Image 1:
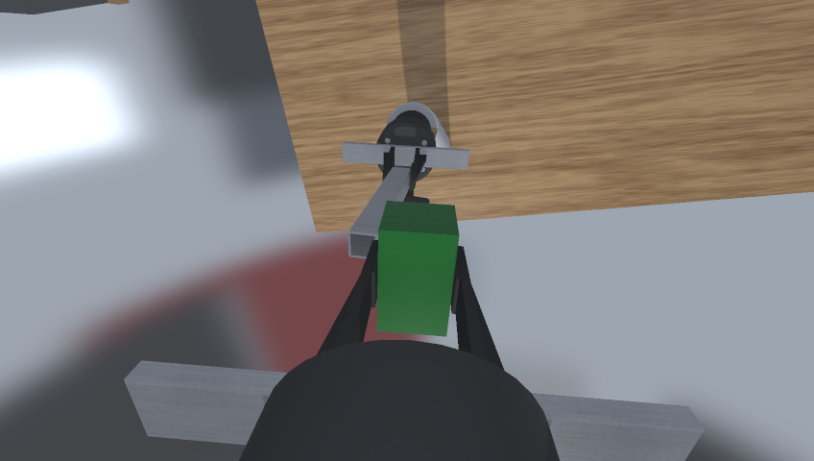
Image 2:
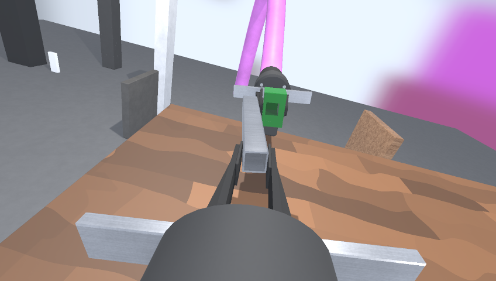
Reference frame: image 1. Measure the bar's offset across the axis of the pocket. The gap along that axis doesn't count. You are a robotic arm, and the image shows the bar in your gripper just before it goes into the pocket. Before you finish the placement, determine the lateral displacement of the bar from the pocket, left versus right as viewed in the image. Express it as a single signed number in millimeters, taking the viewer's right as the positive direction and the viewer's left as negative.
-23 mm
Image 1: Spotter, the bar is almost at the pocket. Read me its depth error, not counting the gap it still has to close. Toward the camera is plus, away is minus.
-18 mm
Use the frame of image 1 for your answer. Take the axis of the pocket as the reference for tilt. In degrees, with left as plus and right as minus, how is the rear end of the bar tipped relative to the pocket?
-6°
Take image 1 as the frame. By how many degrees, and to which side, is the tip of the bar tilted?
6° to the left
